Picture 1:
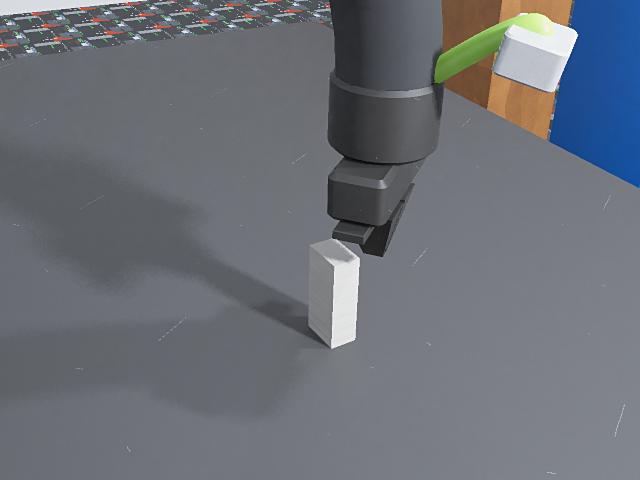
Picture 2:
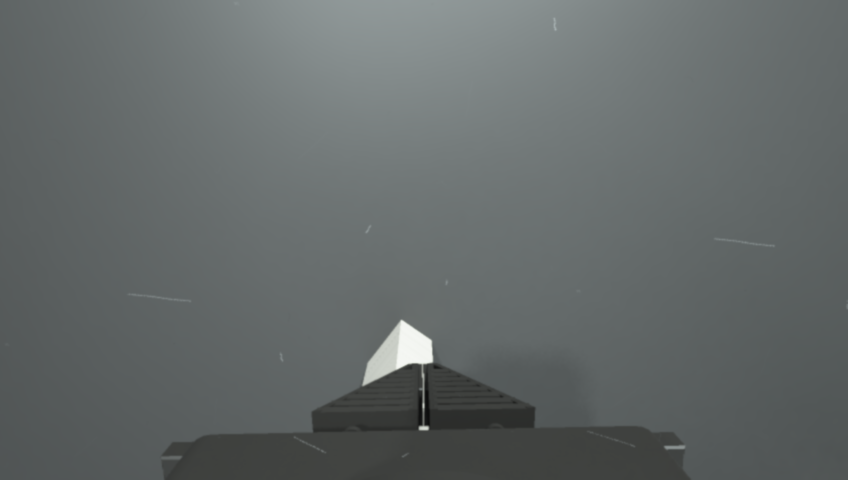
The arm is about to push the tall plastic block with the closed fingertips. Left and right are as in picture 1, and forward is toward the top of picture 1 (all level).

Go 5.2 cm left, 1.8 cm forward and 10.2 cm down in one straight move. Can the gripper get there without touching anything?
No.
